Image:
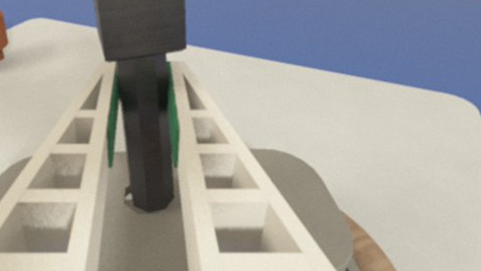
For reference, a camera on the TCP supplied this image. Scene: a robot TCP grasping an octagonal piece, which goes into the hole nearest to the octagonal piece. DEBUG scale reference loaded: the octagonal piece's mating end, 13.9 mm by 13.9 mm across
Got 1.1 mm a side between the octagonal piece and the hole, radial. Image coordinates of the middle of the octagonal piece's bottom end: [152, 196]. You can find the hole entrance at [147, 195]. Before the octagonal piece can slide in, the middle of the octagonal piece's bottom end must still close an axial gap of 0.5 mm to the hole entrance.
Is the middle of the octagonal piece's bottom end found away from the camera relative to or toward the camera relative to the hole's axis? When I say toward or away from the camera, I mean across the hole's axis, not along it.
toward

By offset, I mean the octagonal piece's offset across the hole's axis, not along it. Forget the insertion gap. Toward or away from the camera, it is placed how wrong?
Too much toward the camera

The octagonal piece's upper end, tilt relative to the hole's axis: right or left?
left
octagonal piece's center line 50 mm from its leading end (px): [140, 65]
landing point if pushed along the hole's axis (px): [152, 197]
